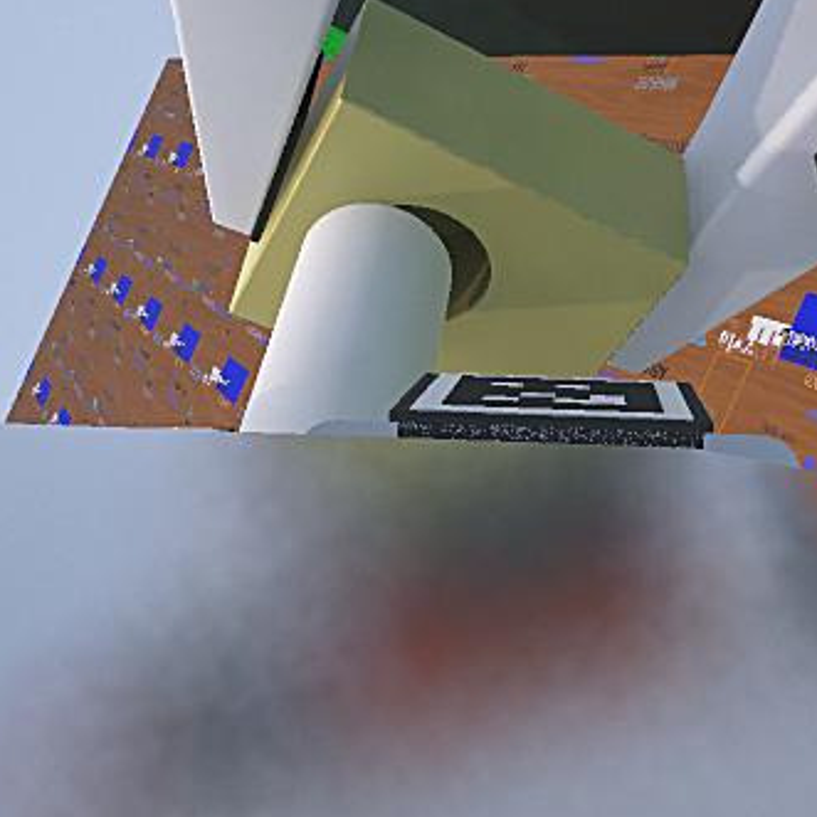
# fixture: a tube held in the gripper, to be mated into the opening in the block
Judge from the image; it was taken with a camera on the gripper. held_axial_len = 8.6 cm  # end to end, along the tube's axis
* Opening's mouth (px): (413, 267)
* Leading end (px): (376, 268)
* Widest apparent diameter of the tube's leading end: 153 px
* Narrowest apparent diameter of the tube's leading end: 122 px
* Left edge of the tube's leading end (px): (301, 251)
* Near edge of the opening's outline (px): (425, 207)
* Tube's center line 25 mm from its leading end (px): (342, 403)
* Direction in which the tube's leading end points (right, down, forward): [0.01, -0.65, 0.76]
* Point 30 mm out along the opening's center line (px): (380, 454)
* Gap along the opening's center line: 1 mm
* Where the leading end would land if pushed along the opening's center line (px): (378, 260)
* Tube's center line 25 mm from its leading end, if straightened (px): (345, 422)

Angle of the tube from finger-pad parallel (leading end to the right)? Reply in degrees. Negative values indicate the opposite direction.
+0.1

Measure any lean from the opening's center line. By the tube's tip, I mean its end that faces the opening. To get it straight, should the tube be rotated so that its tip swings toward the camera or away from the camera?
Toward the camera

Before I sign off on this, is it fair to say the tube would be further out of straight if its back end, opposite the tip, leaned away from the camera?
No

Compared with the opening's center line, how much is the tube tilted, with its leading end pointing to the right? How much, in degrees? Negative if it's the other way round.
+1.5
